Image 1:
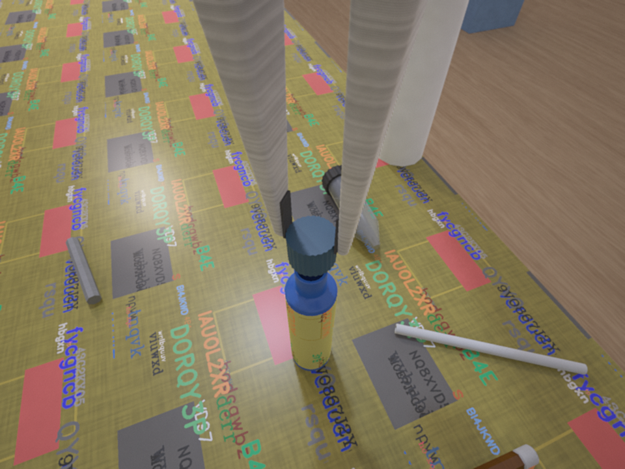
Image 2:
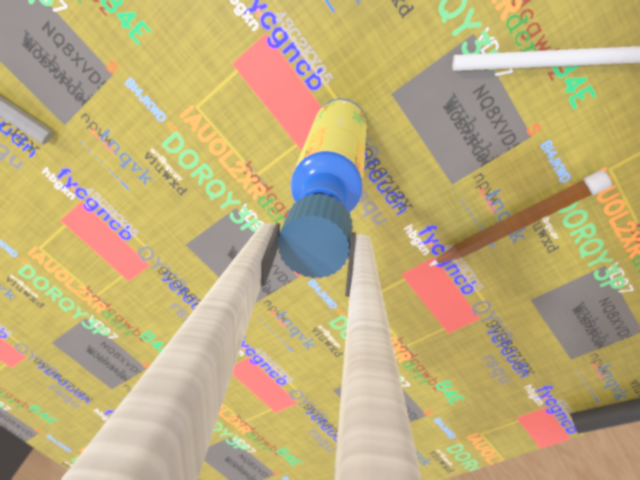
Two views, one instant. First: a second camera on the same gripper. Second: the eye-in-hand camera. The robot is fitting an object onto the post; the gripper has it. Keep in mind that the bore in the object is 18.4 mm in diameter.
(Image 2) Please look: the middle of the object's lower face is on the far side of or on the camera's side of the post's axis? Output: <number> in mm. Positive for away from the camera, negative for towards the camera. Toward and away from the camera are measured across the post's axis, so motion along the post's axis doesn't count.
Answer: 0
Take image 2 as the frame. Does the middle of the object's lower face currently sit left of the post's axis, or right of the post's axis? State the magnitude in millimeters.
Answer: Right, 1 mm
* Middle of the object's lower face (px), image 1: (312,256)
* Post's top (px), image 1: (311,269)
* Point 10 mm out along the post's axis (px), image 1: (311,257)
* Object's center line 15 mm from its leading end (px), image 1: (311,235)
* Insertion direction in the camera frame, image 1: [0.00, 0.63, 0.77]
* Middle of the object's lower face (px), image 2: (319,224)
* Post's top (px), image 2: (321,209)
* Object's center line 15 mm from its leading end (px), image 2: (313,246)
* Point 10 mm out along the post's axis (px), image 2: (318,222)
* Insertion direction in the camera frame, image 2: [0.11, -0.52, 0.85]
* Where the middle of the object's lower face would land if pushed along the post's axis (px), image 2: (322,209)
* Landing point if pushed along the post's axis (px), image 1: (312,269)
